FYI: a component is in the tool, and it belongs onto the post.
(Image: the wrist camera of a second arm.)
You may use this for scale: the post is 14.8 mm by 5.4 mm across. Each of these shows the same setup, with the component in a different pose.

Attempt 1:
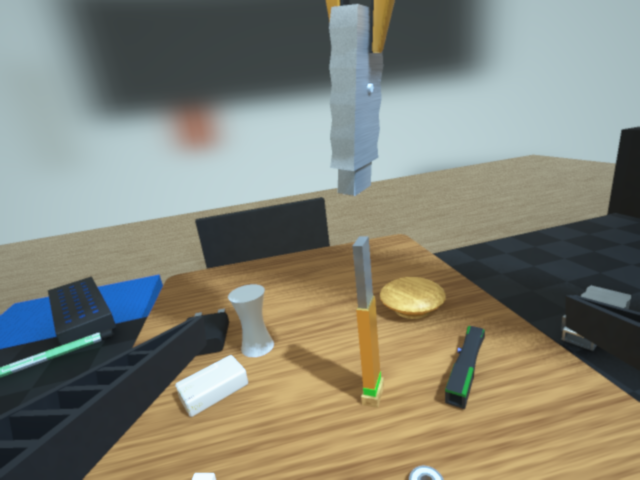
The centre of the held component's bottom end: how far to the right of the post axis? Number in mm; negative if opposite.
-1

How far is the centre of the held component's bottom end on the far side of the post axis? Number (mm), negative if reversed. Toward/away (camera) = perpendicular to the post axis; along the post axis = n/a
-6

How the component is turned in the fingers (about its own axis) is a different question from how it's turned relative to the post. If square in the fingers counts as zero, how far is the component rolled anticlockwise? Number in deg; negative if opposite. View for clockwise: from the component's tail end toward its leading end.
0.0

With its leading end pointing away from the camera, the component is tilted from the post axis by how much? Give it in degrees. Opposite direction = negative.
5.7

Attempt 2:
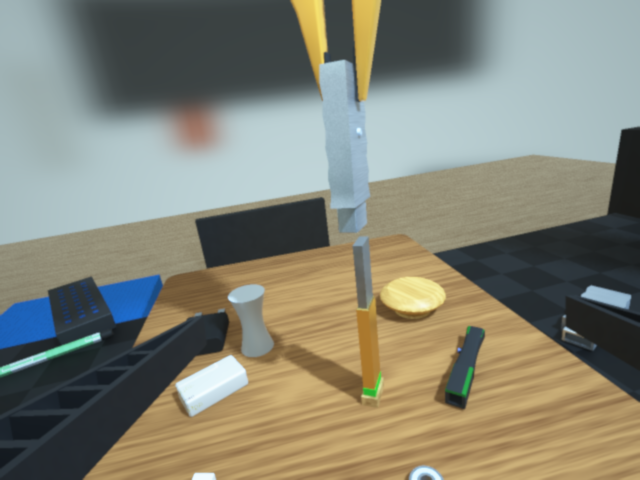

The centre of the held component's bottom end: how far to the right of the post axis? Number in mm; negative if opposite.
-3

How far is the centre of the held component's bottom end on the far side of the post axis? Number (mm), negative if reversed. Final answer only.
-8

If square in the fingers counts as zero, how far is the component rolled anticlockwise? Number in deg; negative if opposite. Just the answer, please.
0.0

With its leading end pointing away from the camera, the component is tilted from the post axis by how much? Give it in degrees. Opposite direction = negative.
-3.6

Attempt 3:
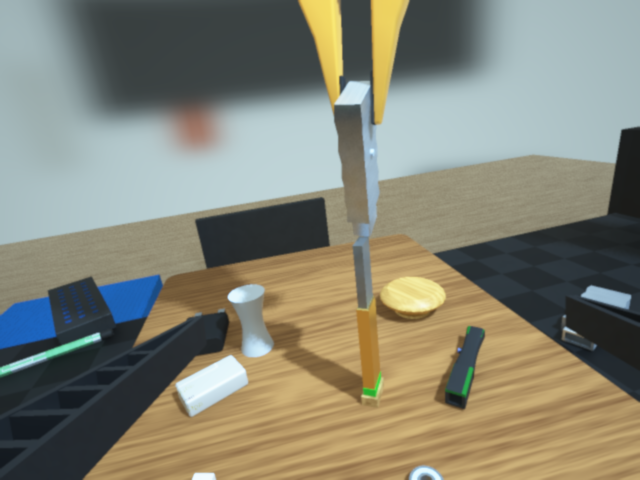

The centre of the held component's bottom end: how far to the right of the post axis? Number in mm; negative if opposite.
3

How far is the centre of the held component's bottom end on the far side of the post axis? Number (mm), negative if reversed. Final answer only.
15

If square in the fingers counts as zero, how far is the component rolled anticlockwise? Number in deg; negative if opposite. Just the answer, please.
-1.0

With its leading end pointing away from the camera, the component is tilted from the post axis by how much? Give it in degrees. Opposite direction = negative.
21.8

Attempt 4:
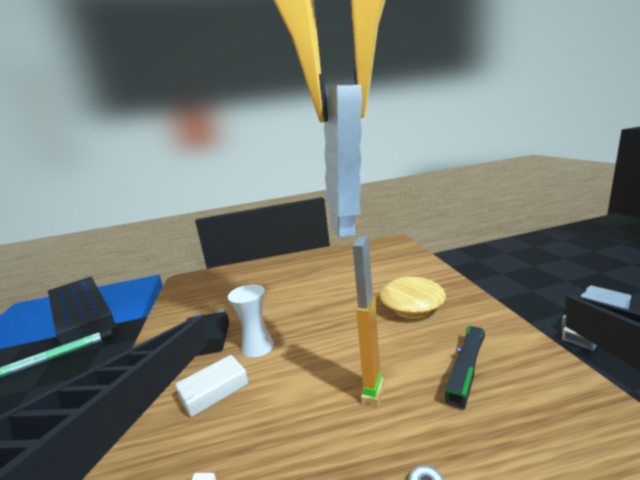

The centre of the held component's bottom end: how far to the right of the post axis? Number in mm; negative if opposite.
-10

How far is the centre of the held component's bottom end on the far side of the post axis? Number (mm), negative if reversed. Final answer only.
12

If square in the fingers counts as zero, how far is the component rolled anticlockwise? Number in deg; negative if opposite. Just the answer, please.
25.5

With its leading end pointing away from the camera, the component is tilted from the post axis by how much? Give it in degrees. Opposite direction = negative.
1.9

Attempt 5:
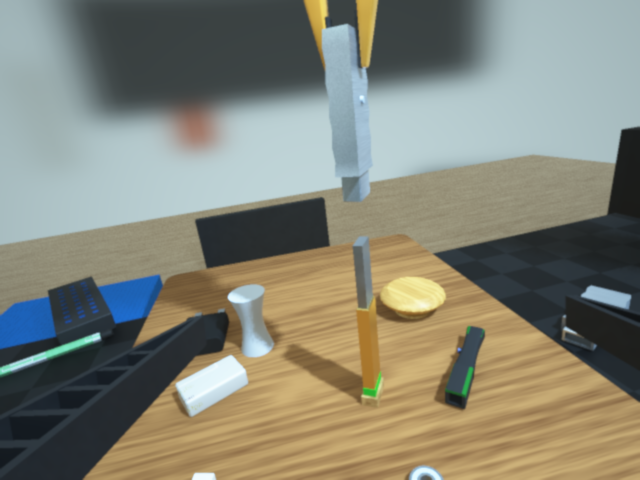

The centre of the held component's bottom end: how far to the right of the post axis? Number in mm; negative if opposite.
0

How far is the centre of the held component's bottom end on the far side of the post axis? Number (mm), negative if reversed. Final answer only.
0

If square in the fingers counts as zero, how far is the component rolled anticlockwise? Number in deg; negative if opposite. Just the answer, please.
0.0

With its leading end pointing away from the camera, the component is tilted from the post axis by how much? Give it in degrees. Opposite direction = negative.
0.0

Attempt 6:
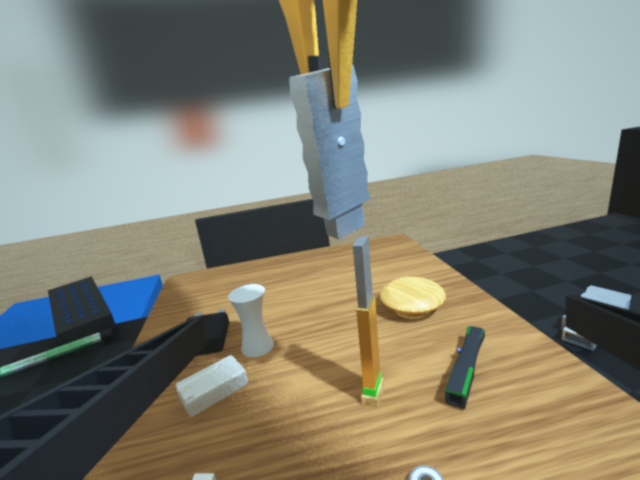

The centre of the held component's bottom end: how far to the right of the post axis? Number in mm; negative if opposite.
-7

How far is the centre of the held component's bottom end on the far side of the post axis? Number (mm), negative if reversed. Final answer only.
-6

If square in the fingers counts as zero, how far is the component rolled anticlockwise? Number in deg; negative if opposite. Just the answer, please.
-0.3

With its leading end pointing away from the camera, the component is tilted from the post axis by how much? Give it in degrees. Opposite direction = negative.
8.1

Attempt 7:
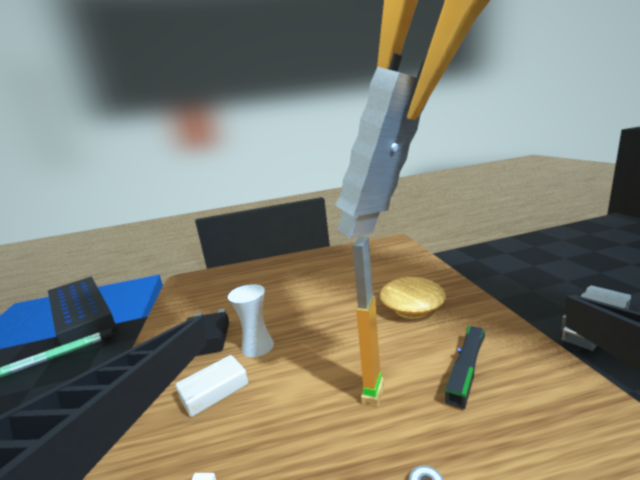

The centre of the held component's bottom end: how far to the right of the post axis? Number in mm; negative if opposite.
-3

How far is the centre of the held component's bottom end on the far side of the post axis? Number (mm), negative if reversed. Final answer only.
-7

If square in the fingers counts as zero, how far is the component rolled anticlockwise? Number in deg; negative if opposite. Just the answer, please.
-6.5

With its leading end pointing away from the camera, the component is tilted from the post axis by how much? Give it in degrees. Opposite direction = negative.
6.1

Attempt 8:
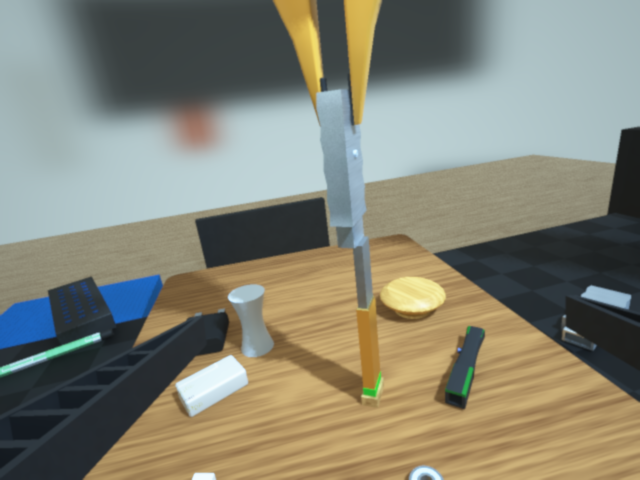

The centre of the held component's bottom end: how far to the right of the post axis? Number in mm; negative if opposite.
-5

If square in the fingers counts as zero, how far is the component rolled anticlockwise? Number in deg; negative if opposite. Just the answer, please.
0.0

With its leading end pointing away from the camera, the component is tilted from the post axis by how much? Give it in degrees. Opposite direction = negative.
0.0
